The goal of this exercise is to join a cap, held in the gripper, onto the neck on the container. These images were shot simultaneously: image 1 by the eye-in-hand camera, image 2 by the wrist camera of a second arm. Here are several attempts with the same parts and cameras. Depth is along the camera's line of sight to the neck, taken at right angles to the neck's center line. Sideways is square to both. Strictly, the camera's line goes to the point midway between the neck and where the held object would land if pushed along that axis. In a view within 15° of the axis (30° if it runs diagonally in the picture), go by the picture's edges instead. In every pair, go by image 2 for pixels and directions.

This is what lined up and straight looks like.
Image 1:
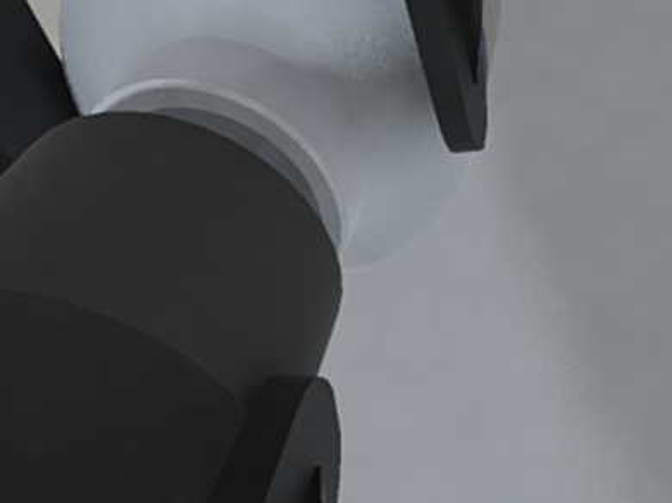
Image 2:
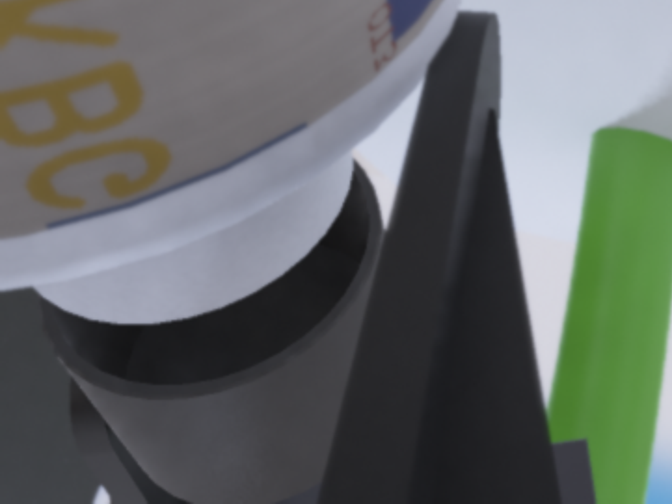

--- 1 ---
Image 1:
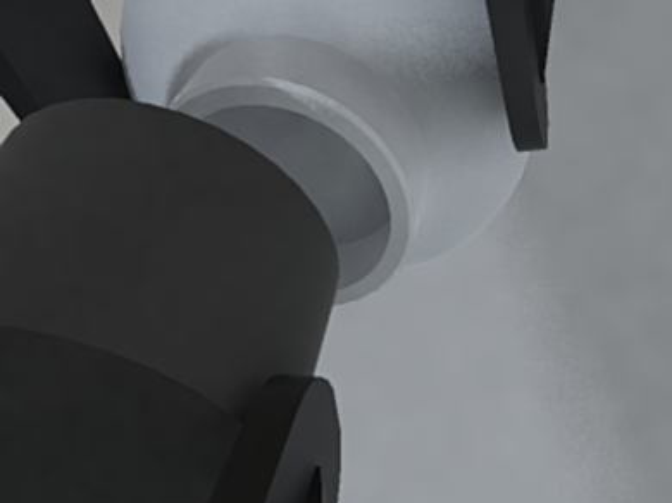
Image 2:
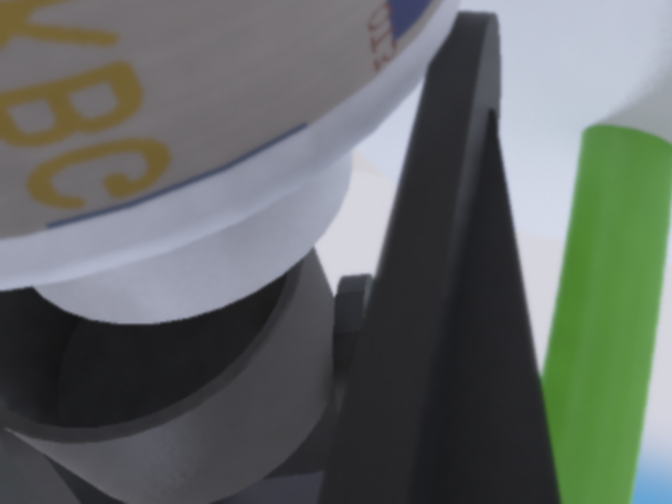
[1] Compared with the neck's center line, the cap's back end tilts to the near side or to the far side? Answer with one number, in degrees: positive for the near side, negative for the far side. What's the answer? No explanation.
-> -7
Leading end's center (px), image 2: (133, 267)
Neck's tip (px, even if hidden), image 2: (192, 183)

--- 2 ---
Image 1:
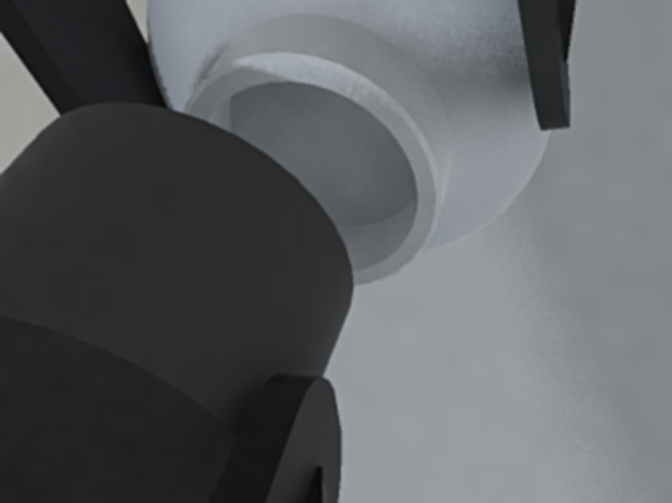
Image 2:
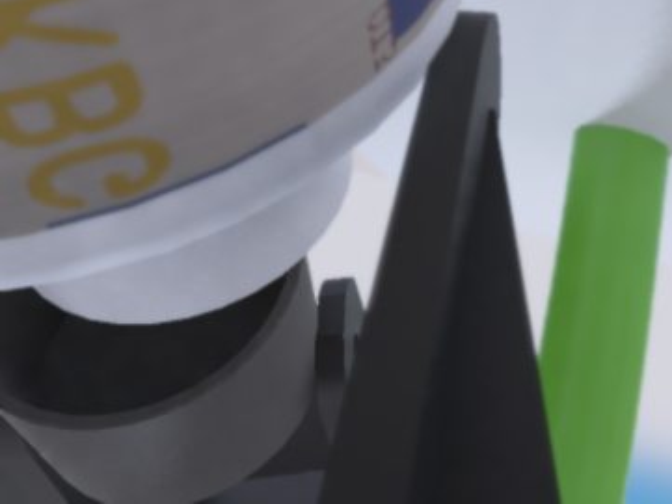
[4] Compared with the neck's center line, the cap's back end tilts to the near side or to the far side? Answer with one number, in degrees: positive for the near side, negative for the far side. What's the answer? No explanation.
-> -7
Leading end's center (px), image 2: (137, 264)
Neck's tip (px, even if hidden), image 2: (192, 183)

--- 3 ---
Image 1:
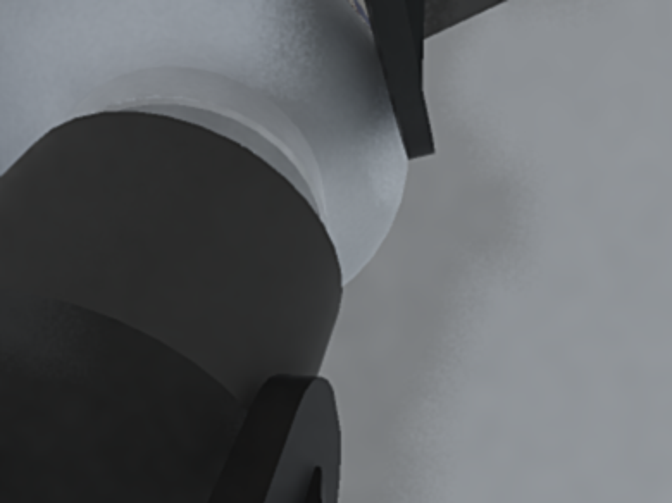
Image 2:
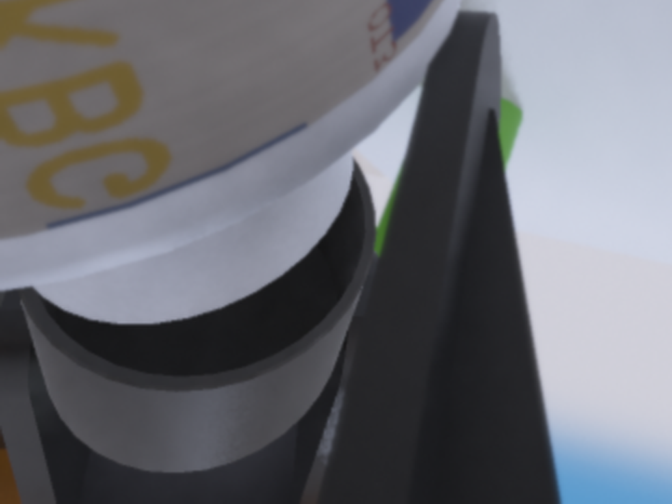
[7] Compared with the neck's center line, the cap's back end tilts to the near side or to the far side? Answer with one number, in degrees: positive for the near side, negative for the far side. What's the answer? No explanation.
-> -15
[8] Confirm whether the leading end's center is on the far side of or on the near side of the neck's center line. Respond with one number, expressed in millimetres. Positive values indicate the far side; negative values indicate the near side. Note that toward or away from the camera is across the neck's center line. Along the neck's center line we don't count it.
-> -0.1
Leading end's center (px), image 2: (209, 221)
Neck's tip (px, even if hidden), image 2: (192, 183)
